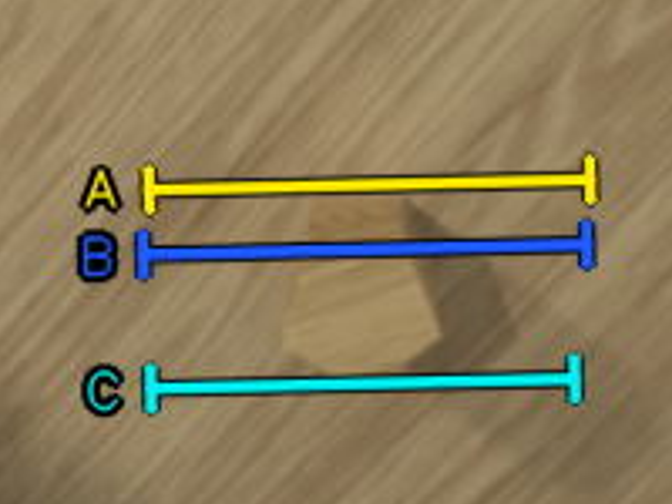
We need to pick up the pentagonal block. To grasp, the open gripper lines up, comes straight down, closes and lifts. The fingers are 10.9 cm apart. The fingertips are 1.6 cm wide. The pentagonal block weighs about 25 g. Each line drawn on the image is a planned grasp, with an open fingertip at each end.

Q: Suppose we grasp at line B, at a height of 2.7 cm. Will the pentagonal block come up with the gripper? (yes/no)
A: yes
